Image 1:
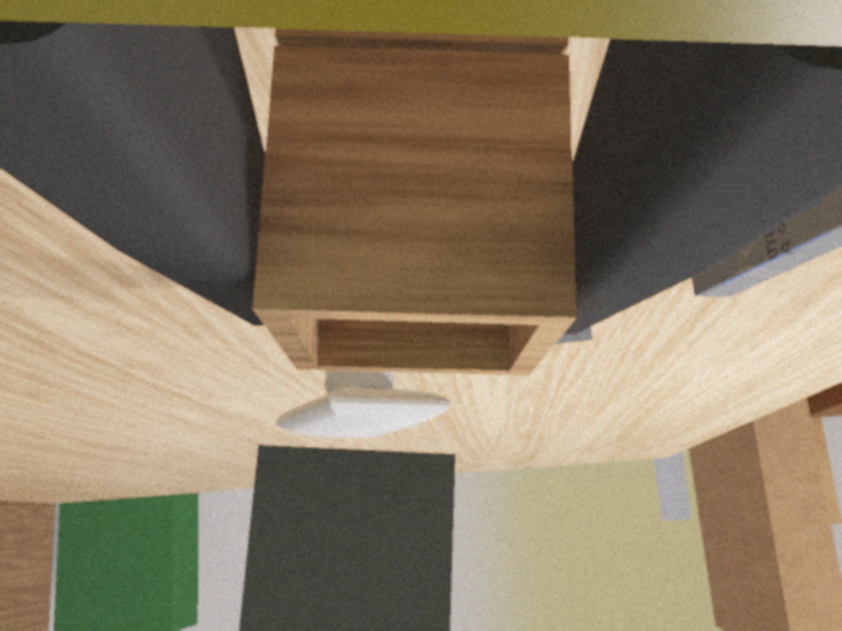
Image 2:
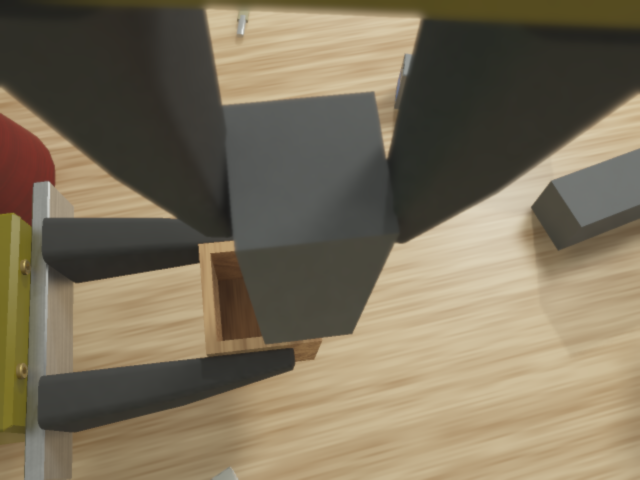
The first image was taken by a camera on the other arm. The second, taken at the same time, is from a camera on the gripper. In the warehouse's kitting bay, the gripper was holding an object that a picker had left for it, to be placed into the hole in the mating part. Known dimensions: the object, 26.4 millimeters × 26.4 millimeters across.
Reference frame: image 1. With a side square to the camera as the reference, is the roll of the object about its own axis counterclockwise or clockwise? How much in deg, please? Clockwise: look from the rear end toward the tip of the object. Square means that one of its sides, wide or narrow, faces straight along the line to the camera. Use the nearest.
3° counterclockwise
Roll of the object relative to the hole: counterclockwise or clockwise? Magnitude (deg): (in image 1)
0°
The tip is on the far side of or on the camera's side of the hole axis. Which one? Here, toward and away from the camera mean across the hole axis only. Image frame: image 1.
Far side
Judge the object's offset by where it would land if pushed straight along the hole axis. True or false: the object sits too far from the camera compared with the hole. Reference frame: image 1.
True
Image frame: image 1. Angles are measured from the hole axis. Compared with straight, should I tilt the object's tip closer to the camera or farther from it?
Closer to the camera.
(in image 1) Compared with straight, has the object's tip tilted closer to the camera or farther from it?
Farther from the camera.
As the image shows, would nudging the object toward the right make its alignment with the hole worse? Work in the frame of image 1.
No
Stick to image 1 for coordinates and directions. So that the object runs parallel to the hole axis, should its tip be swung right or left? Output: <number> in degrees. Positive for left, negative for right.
1
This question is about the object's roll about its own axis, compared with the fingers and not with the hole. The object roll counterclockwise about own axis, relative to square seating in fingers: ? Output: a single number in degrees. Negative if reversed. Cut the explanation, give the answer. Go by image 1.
9
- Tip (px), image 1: (361, 461)
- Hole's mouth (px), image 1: (413, 348)
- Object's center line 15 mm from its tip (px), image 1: (355, 566)
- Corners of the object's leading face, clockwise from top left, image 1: (258, 444), (455, 453), (445, 475), (285, 467)
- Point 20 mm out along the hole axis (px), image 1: (409, 496)
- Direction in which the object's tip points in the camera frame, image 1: [0.04, -0.95, 0.30]
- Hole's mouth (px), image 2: (259, 291)
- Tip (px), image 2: (303, 296)
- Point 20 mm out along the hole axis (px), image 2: (258, 273)
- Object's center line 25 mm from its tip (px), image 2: (304, 274)
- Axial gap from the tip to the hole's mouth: 14.6 mm
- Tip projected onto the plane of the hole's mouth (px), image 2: (301, 308)
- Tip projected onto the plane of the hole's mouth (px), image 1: (366, 364)
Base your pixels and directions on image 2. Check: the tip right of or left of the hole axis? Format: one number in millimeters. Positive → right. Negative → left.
14.0
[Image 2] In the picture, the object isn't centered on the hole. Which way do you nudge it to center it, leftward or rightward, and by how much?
Leftward, 14.0 mm
